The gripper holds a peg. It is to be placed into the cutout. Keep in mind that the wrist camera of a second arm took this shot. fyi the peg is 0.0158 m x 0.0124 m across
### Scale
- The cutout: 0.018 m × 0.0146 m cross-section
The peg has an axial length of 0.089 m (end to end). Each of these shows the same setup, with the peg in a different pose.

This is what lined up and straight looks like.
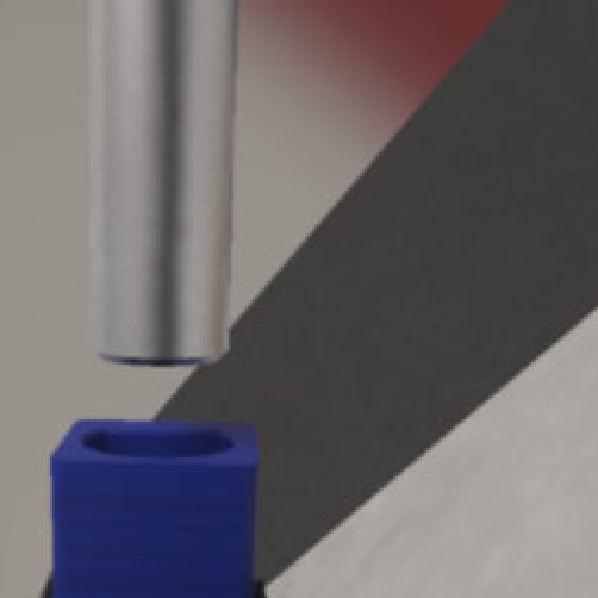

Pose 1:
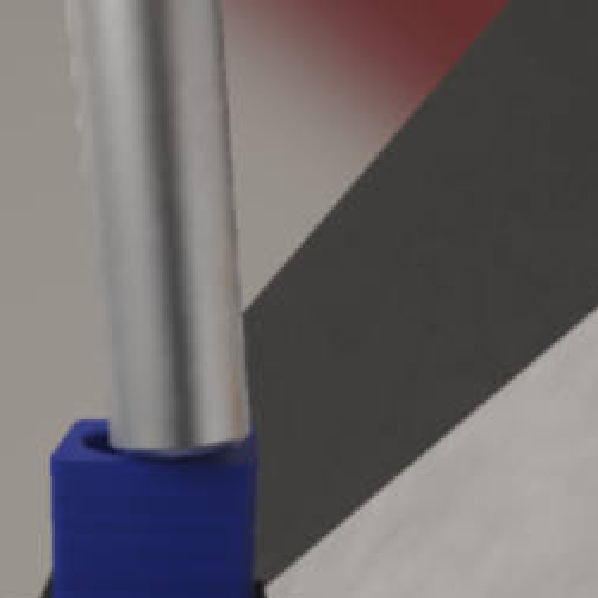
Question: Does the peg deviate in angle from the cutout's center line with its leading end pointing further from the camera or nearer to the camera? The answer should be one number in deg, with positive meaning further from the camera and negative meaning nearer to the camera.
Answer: -3.8

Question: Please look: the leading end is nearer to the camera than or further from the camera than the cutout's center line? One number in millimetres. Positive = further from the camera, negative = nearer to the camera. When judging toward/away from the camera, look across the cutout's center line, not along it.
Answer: -7
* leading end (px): [180, 445]
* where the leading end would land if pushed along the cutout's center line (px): [180, 453]

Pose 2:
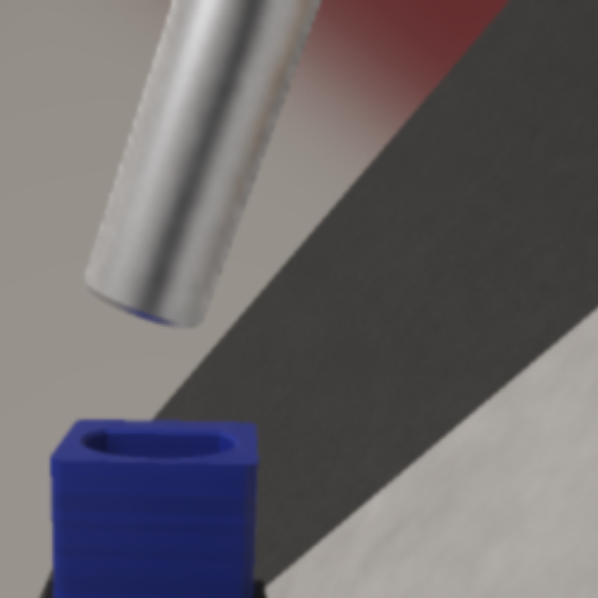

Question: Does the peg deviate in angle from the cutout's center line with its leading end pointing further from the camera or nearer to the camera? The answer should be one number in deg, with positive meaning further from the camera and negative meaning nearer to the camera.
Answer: +4.3

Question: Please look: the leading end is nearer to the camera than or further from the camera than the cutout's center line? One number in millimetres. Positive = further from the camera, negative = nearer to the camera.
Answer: +12
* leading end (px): [141, 308]
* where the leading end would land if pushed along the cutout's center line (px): [141, 419]

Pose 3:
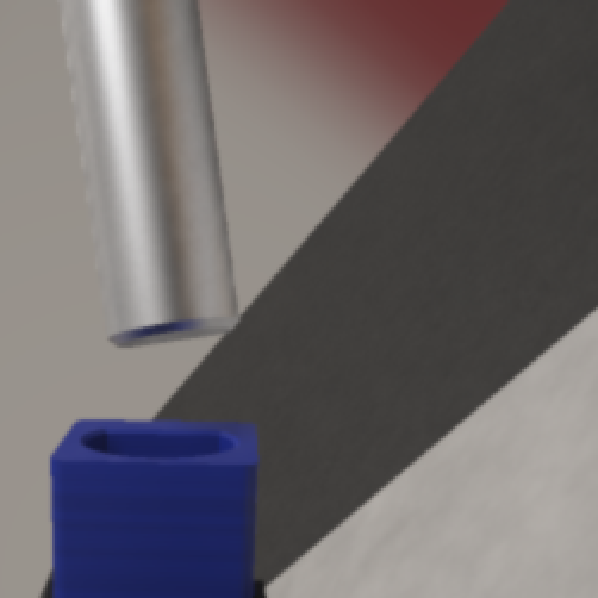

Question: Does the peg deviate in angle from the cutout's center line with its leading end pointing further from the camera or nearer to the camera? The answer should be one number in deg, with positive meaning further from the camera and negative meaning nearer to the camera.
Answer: -13.2

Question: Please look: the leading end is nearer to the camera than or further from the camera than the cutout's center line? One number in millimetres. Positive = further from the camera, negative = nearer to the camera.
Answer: +3
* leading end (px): [174, 338]
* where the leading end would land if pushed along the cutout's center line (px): [173, 435]

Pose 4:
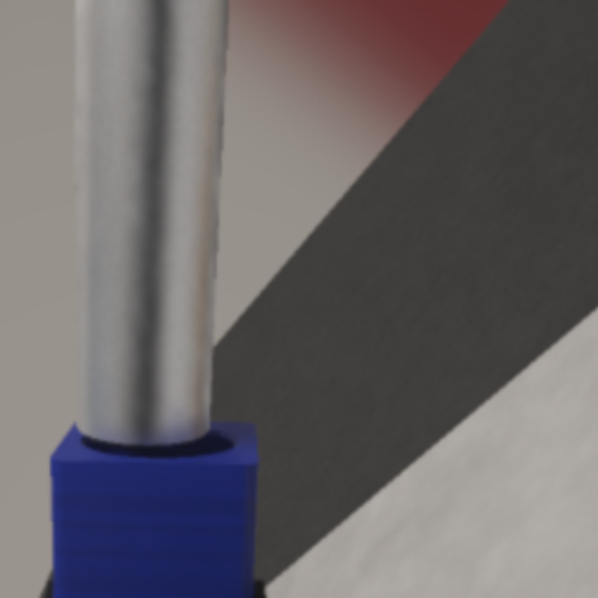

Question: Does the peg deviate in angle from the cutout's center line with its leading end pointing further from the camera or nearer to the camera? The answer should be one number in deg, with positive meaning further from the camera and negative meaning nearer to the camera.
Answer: +4.1

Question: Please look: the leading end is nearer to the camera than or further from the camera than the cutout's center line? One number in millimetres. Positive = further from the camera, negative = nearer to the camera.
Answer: 0
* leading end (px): [142, 433]
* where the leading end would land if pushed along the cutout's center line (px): [142, 439]

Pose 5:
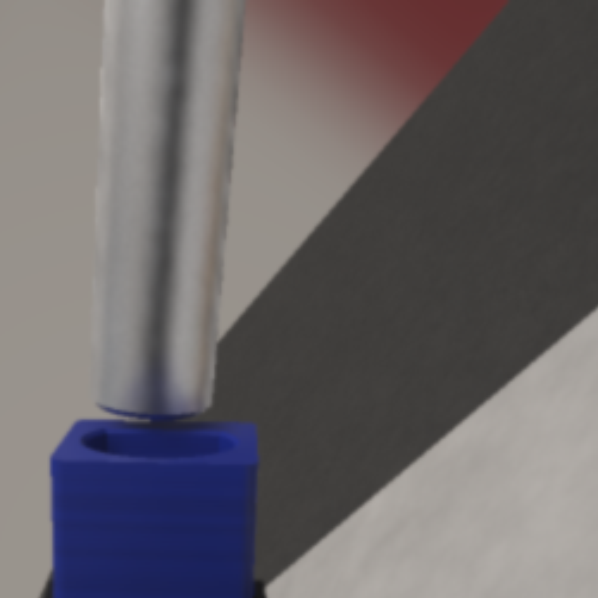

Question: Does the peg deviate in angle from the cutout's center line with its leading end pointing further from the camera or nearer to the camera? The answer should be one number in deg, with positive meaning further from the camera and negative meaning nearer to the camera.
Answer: +3.9

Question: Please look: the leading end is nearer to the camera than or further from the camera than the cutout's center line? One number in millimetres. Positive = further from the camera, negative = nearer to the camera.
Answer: +12
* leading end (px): [149, 405]
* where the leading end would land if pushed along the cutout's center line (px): [149, 420]

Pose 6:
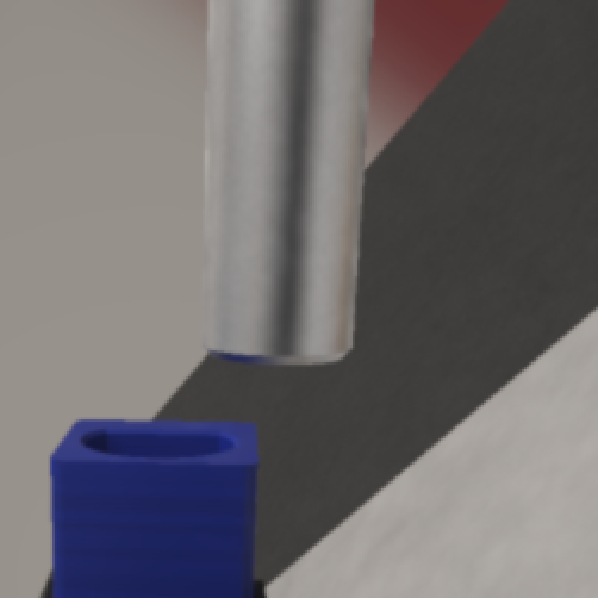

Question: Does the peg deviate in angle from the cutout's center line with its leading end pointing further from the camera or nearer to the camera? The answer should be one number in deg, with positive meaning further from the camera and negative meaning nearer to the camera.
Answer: 0.0

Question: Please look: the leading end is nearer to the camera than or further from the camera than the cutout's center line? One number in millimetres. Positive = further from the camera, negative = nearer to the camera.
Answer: -11
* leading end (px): [275, 355]
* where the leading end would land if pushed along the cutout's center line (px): [271, 463]

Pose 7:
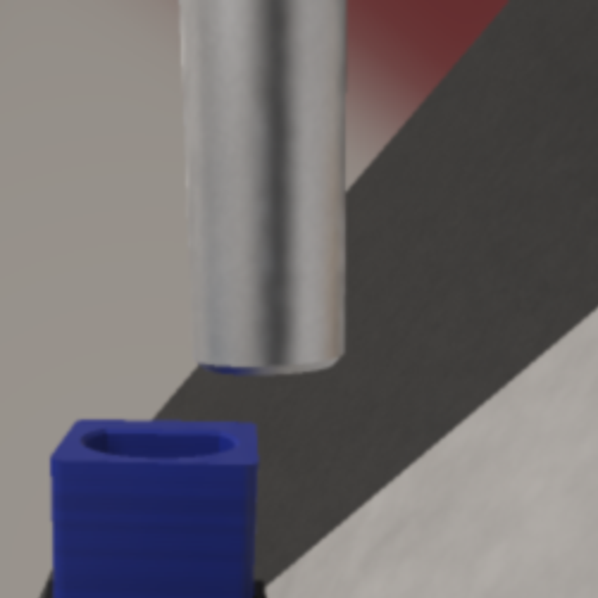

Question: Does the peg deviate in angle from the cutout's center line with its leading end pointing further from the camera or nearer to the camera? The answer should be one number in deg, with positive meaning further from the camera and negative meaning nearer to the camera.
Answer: -0.1

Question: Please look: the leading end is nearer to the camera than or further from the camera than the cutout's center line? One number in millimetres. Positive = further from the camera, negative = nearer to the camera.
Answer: -12
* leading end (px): [268, 364]
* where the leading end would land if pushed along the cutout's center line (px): [264, 465]
